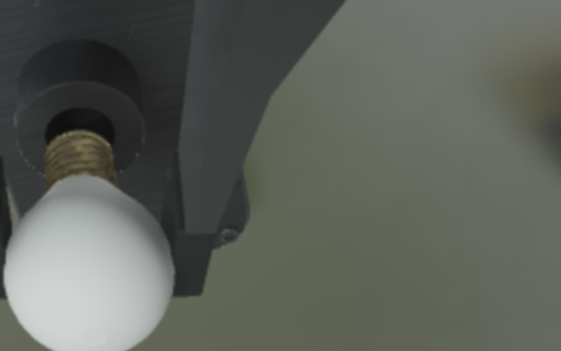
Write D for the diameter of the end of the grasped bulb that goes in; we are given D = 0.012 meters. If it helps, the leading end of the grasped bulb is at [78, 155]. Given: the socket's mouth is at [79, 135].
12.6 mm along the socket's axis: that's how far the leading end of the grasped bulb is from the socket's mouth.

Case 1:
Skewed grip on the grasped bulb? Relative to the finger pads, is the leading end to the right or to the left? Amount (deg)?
2° left

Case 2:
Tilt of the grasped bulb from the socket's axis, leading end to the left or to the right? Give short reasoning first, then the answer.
Leading end at [78, 155]
30 mm back along its center line: [89, 285]
If it were straight, that would be at [82, 283]
The difference has a component of 6.8 px to the right
At about 6.74 px/mm, that's 6.8 / 6.74 = 1.0 mm
Its tail end leans asin(1.0 / 30) = 2° that way, so its leading end points to the left
So: Left

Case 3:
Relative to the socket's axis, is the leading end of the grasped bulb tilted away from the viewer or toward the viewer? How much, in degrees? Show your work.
If it were straight, the grasped bulb would be seen about 39° from end-on
It's seen about 40° from end-on
Its tail end leans 40 - 39 = 1° away from the viewer, so its leading end points toward the viewer
So: 1° toward

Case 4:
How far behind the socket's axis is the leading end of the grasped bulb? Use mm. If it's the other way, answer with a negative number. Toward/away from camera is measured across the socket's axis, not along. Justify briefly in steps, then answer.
Leading end at [78, 155], socket at [79, 135]
Gap along the axis ≈ 12.6 mm
Pushed straight in, it lands at [77, 112]
Its miss has a component of 23.5 px toward the viewer
Scale that way ≈ 4.31 px/mm
Offset = 23.5 / 4.31 = 5.5 mm
So: -5.5
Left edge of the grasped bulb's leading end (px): [45, 157]
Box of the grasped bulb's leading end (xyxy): [45, 129, 111, 180]
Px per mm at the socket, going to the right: 5.4
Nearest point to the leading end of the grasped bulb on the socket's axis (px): [81, 179]
